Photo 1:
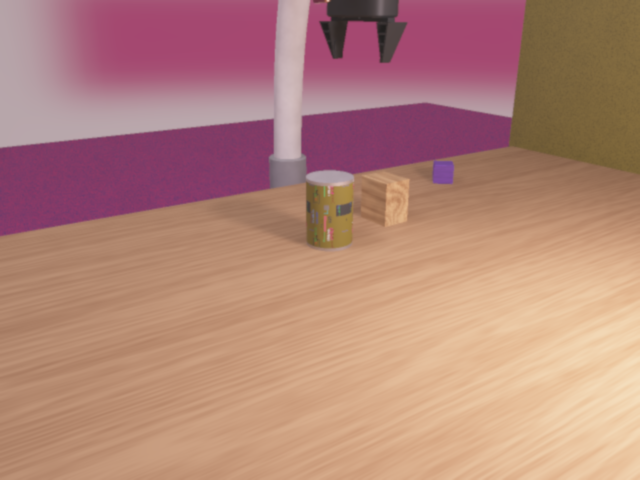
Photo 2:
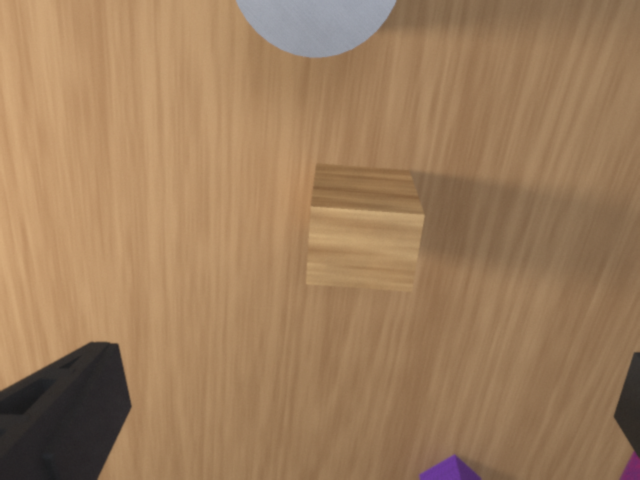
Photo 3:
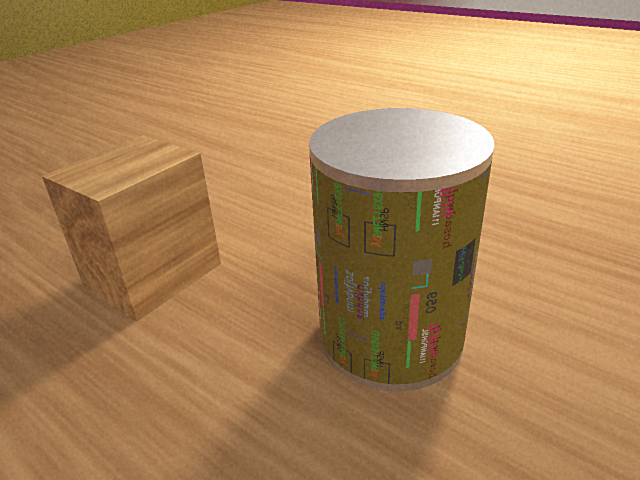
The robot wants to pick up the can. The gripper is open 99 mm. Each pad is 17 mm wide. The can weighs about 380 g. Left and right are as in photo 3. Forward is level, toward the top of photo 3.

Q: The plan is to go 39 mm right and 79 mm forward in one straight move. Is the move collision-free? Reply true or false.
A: true
